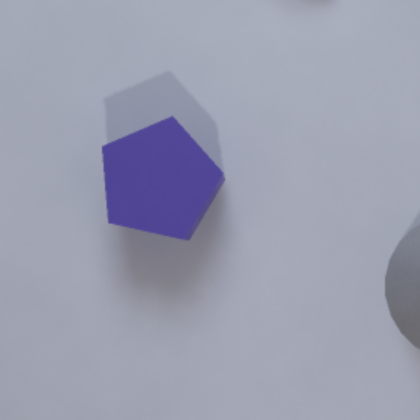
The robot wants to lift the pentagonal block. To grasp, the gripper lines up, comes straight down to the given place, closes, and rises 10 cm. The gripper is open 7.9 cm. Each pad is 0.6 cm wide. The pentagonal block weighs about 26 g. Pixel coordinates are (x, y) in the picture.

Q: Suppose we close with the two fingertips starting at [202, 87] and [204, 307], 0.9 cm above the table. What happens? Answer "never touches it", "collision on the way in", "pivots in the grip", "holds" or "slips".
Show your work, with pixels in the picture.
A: Way in: clear.
The fingers overlap it by 1.5 cm from their tips.
They meet a corner or a slope.
That's too steep for friction to hold.
Answer: slips
